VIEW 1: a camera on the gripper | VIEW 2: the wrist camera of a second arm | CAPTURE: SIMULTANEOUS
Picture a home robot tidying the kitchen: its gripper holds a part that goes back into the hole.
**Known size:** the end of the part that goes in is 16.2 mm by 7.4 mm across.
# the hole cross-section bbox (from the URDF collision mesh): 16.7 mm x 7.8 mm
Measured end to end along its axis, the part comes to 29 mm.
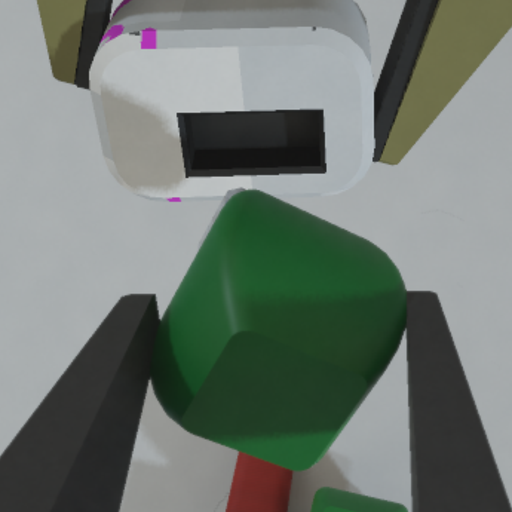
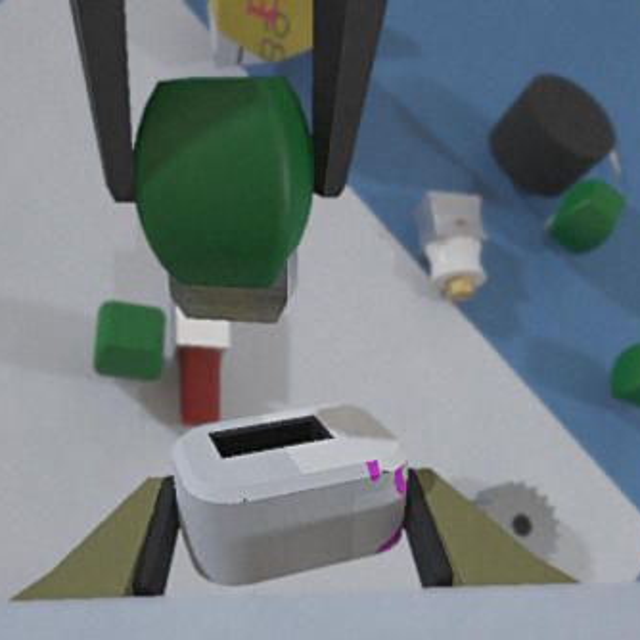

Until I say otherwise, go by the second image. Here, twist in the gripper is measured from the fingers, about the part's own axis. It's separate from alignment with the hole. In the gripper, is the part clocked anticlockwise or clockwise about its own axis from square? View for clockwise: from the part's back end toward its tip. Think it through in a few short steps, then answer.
Across its tip, its midline runs from [192, 312] to [280, 317]
Square in the fingers, that would run from [191, 320] to [279, 309]
So it's rolled about 30° clockwise
Answer: Clockwise

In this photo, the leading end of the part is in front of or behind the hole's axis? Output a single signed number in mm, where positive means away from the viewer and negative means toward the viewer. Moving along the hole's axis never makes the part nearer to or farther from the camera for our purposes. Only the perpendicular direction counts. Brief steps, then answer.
The second image: tip at [236, 314], hole at [270, 435]
The first image: tip at [283, 231], hole at [253, 143]
Let g be the gap along the axis, d the offset away from the second image's camera, and s the offset to the right in the second image
s ≈ -4.2 mm
In the second image it looks 17.1 mm out along the axis: 0.89 g + 0.46 d + 0.01 s = 17.1
In the first image it looks 9.1 mm out along the axis: 0.48 g + 0.87 d - 0.09 s = 9.1
Solving: g = 19.7 mm, d = -0.8 mm
Answer: -0.8

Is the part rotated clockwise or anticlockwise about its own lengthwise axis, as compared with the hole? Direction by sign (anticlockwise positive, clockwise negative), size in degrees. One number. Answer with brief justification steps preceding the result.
Across its tip, its midline runs from [192, 312] to [280, 317]
Matched to the hole, that would run from [191, 320] to [279, 309]
So it's rolled about 31° clockwise
Answer: -31

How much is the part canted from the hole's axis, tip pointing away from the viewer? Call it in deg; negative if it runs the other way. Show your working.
If it were straight, the part would be seen about 73° from end-on
It's seen about 71° from end-on
Its back end leans 73 - 71 = 2° toward the viewer, so its tip points away from the viewer
Answer: +2

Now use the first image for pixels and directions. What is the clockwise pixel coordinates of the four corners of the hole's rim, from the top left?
[182, 118], [318, 114], [320, 168], [190, 172]

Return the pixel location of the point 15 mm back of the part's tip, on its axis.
[278, 311]

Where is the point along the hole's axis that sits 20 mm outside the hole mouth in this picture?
[244, 232]

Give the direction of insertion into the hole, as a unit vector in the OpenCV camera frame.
[-0.06, -0.60, 0.80]

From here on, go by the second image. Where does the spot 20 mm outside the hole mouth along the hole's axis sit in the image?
[265, 309]

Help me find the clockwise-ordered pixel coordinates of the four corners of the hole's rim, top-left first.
[212, 434], [311, 416], [329, 437], [224, 456]

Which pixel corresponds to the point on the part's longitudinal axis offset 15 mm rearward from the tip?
[230, 201]

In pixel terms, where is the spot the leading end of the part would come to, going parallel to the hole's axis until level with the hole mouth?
[243, 439]

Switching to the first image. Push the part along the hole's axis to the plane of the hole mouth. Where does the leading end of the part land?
[287, 145]
